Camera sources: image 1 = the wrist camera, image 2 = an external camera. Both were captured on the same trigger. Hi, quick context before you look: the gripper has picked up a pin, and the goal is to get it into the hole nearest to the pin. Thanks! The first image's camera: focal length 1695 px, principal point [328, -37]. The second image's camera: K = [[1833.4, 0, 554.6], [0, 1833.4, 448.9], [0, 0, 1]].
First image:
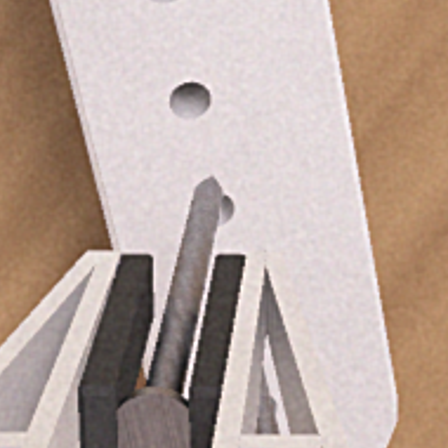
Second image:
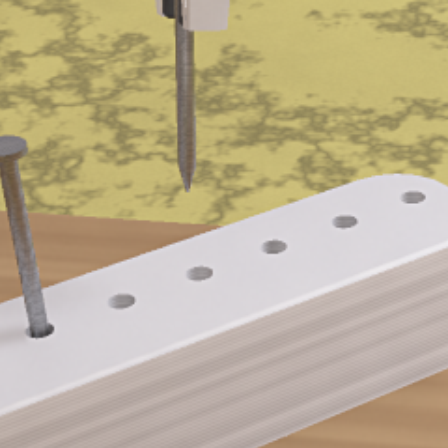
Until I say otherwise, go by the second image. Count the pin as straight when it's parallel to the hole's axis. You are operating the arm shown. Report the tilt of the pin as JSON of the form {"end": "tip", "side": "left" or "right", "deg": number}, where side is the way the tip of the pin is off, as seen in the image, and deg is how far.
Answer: {"end": "tip", "side": "left", "deg": 6}

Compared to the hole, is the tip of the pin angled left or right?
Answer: Left.

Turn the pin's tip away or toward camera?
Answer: away

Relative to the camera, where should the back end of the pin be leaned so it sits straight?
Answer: Toward the camera

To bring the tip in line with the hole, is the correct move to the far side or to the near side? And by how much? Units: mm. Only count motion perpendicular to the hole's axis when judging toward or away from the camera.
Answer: Far side, 0.5 mm
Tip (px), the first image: [212, 177]
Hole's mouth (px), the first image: [190, 100]
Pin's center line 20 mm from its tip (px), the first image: [191, 271]
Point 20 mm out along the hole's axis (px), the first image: [216, 209]
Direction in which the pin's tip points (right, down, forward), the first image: [0.02, -0.25, 0.97]
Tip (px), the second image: [187, 192]
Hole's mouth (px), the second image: [199, 273]
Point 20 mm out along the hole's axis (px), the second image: [184, 154]
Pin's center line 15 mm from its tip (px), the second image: [185, 88]
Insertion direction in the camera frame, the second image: [-0.01, 0.80, 0.60]
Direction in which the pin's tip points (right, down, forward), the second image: [-0.06, 0.93, 0.38]
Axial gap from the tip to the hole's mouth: 14.1 mm
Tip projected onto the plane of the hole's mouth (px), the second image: [198, 275]
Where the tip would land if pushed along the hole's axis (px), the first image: [194, 103]
